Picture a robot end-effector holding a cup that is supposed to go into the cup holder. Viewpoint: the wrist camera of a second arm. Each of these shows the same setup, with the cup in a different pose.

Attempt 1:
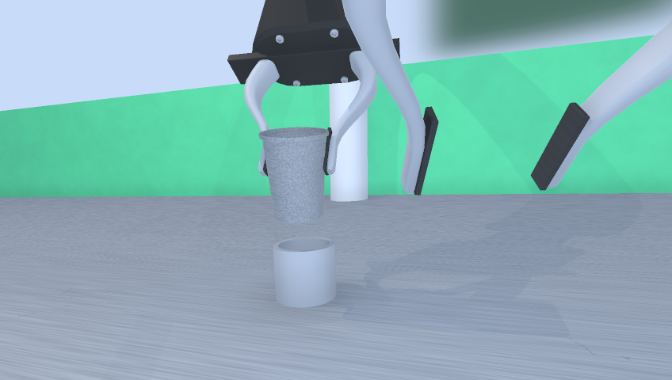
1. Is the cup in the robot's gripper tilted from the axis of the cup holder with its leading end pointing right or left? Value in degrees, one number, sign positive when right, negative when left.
1

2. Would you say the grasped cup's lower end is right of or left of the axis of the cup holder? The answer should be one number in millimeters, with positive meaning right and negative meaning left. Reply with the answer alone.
-1.9
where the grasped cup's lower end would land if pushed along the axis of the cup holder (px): (300, 246)

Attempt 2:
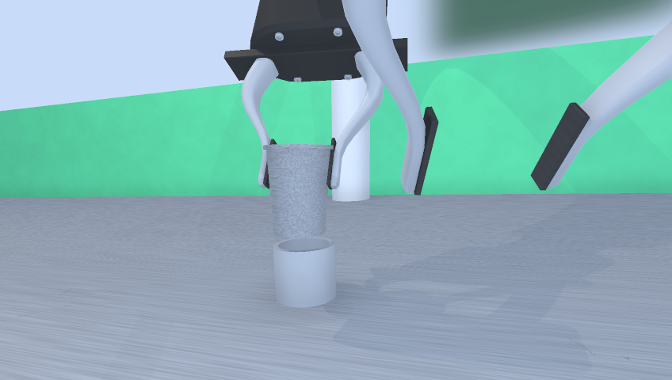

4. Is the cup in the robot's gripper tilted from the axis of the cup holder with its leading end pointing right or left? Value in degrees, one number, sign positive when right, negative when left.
-2

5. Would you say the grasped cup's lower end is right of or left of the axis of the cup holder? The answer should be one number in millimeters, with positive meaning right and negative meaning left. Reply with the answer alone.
-2.0
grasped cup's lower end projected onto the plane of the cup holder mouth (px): (300, 252)

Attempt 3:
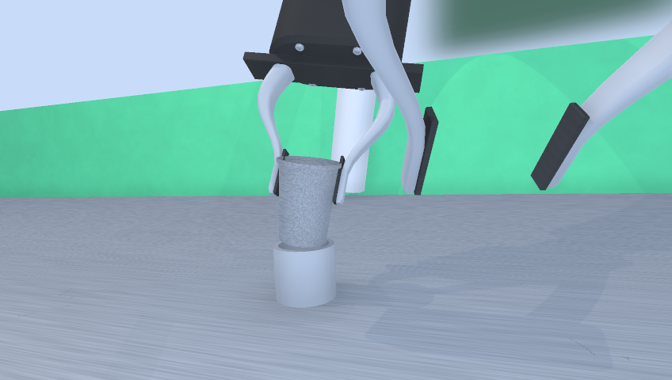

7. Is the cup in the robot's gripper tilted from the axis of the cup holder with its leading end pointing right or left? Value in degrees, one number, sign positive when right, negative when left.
-7

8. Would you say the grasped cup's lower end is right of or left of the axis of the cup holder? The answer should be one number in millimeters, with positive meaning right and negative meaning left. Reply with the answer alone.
-0.5
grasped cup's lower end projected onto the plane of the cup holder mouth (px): (303, 244)

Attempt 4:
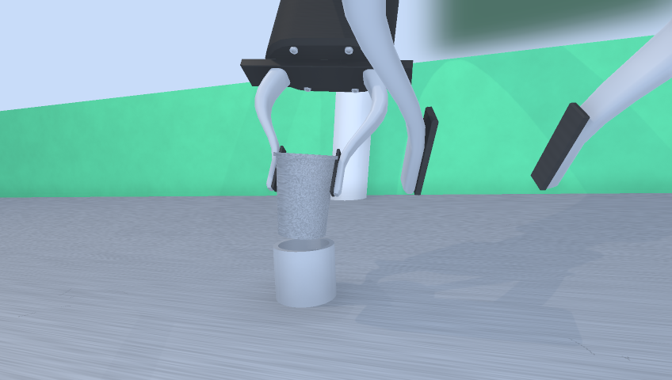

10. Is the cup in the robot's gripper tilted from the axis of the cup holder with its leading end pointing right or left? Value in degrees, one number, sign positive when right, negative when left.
-6

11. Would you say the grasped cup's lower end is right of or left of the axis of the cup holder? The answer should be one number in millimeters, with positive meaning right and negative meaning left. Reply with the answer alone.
-0.9
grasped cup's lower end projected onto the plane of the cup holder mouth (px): (302, 245)

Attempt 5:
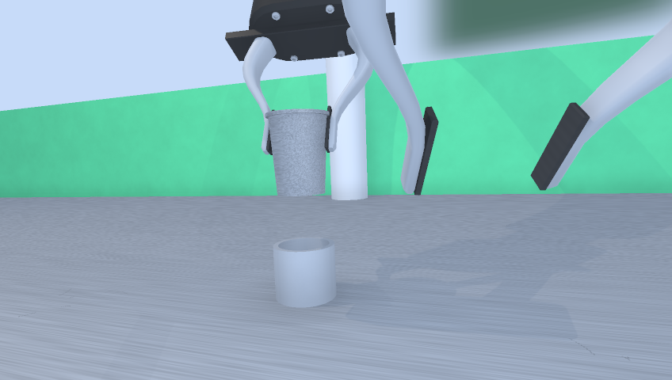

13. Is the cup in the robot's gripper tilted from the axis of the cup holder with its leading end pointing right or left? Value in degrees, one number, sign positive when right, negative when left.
0

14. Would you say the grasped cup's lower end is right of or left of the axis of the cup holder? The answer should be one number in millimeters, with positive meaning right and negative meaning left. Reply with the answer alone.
0.0
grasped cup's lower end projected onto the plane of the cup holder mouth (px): (303, 243)

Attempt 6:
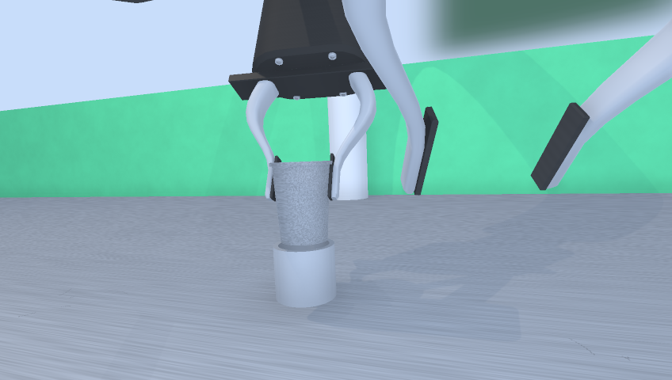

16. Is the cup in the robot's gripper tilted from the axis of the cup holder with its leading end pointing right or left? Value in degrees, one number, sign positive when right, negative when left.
0

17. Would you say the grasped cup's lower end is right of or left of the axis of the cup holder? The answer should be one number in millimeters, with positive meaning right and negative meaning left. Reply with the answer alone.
0.4
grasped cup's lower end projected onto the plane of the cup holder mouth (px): (304, 243)

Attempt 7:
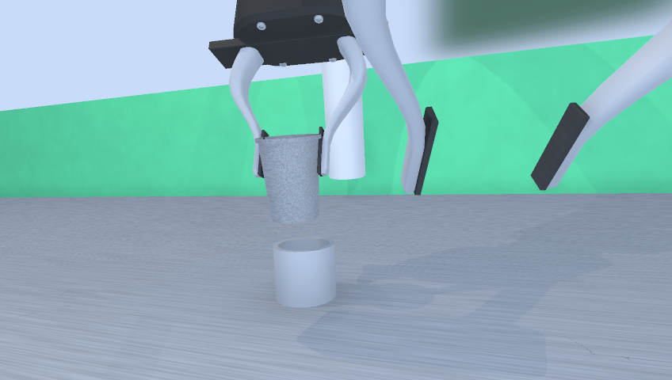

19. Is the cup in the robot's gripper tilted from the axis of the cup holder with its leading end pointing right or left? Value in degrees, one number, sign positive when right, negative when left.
2

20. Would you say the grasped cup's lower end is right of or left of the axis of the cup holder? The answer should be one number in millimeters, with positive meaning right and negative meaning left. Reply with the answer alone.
-4.1
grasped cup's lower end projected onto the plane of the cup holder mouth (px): (296, 244)

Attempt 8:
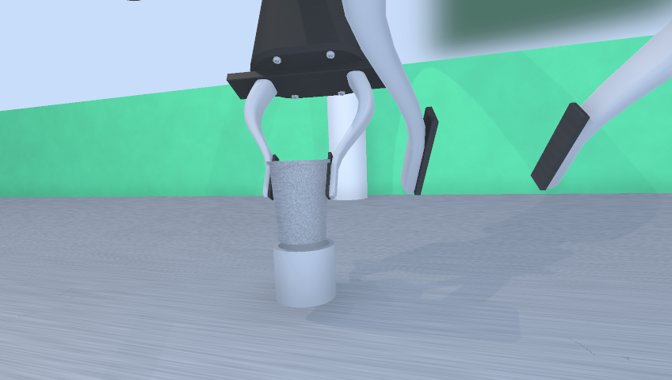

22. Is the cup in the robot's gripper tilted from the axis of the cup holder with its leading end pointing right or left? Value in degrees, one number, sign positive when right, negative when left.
0

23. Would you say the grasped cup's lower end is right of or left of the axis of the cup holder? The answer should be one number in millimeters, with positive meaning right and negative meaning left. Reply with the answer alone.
-0.8
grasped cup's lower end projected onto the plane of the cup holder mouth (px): (302, 244)
